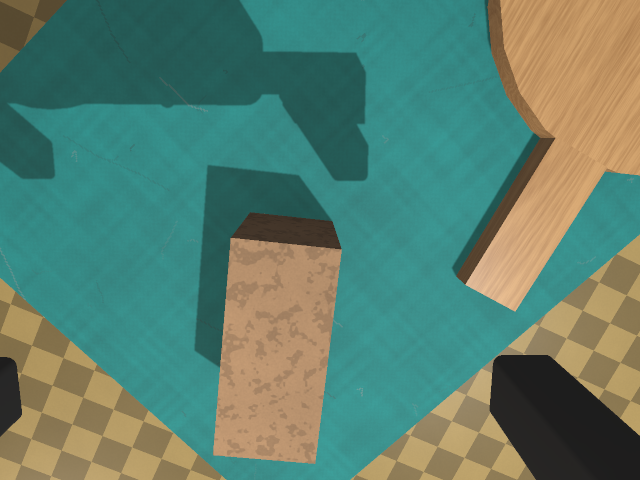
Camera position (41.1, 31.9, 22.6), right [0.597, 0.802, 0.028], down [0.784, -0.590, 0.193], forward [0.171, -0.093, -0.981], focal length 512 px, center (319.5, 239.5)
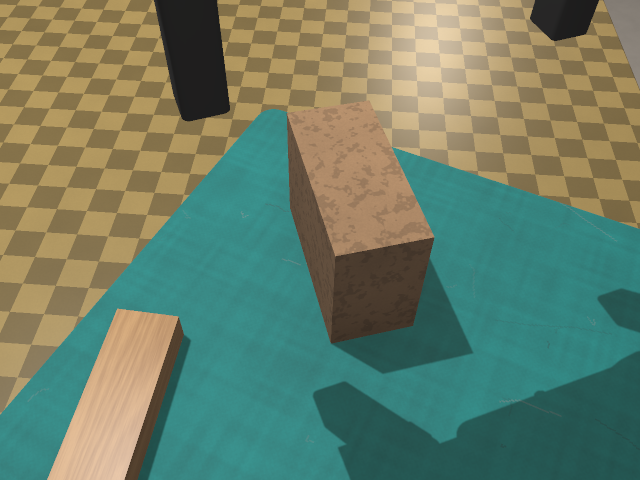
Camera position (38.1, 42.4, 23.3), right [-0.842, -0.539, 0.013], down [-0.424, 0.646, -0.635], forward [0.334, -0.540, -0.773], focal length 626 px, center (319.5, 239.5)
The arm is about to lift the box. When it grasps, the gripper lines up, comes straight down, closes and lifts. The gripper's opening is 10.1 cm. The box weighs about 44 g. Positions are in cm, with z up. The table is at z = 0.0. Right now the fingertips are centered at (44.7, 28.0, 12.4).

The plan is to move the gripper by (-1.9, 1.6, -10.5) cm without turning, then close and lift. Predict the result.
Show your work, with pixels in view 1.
Open fingertips: (159, 208) and (407, 209)
Their height above the table: 1.9 cm
Way in: clear.
The fingers overlap it by 4.2 cm from their tips.
They meet a corner or a slope.
That's too steep for friction to hold.
Answer: It slips out as the fingers close.
